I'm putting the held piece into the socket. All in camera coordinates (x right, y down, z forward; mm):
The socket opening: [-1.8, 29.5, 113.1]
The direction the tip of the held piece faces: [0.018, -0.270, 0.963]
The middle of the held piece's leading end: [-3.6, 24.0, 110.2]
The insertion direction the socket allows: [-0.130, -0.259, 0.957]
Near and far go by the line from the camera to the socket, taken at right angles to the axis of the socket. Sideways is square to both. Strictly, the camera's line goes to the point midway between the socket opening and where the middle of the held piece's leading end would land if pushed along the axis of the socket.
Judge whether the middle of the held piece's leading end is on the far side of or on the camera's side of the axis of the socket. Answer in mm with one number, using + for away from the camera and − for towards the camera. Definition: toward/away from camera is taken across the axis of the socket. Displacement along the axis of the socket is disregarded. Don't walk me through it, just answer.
-6.3

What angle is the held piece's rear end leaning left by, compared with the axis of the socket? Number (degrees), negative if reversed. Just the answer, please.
8

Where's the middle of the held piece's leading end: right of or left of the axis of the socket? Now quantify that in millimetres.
Left, 0.8 mm
